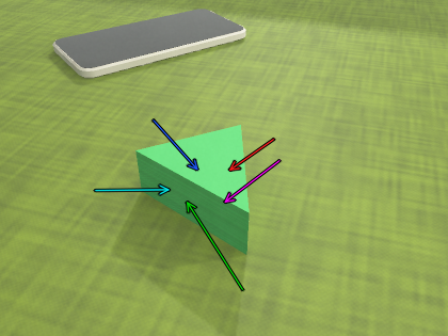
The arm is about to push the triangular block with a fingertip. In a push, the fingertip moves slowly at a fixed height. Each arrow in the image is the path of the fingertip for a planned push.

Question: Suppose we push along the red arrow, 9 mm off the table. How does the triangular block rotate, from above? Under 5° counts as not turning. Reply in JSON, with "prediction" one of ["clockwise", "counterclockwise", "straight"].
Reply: {"prediction": "counterclockwise"}
